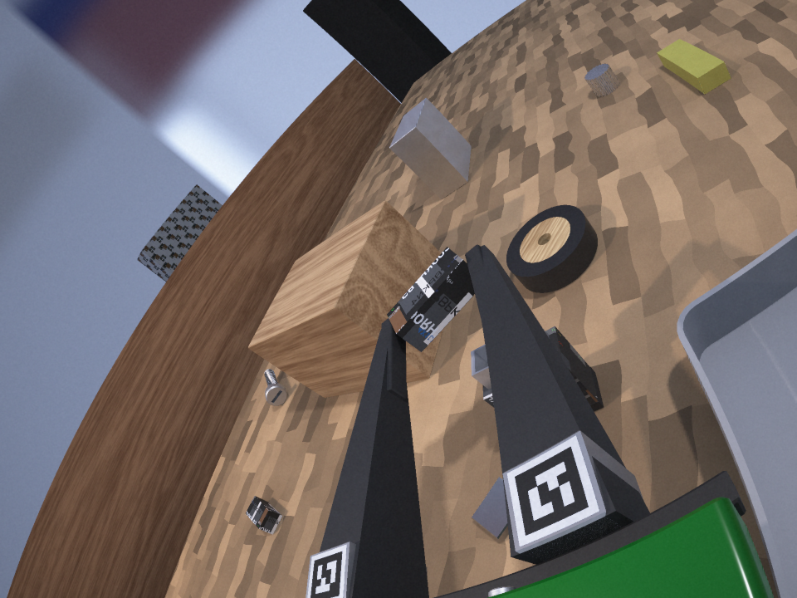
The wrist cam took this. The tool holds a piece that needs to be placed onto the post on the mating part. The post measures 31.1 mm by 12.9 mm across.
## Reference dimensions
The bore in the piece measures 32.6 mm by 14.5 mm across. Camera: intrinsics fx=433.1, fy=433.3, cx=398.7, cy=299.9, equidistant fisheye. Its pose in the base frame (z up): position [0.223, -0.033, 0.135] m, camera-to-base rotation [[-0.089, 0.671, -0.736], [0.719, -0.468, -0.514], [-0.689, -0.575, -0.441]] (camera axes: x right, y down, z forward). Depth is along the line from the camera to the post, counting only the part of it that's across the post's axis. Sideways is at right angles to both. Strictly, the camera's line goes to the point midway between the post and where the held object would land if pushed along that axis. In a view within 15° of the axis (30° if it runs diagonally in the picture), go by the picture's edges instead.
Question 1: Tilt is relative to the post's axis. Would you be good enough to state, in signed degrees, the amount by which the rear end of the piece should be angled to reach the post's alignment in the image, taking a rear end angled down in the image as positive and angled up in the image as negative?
-2°
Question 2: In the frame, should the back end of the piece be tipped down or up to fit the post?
up
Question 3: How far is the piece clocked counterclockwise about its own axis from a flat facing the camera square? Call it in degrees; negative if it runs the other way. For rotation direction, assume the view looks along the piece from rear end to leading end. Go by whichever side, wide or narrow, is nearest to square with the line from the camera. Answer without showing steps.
-6
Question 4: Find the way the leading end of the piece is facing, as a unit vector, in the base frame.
[0.02, 0.05, -1.00]
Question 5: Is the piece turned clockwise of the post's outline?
No.
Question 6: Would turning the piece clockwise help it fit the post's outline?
Yes.
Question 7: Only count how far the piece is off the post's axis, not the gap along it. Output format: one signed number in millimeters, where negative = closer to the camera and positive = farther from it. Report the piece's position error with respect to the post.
12.7
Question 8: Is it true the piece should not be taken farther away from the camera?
Yes
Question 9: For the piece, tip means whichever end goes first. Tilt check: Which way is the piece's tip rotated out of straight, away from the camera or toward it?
The tip is rotated 2° toward the camera.
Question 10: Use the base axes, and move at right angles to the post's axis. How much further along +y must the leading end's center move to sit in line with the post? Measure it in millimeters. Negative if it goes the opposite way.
9.4
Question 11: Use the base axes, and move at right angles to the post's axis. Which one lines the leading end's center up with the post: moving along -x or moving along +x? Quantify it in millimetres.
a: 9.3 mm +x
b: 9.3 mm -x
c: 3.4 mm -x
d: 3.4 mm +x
a
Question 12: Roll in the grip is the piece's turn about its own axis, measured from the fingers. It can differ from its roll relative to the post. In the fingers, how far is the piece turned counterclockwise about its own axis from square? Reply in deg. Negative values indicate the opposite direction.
18
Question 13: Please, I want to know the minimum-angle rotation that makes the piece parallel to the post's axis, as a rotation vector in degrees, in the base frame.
[-3, 1, 0]
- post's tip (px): (502,347)
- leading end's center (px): (446,308)
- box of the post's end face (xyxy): [470, 318, 538, 375]
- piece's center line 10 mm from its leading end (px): (428,293)
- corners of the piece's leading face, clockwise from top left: (469,267), (486,281), (421,352), (410,332)
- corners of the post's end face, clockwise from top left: (470,351), (533,318), (538,342), (471,375)
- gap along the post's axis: 23.6 mm
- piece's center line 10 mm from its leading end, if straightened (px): (429,293)
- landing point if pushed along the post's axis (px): (482,340)
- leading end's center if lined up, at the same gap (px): (466,314)
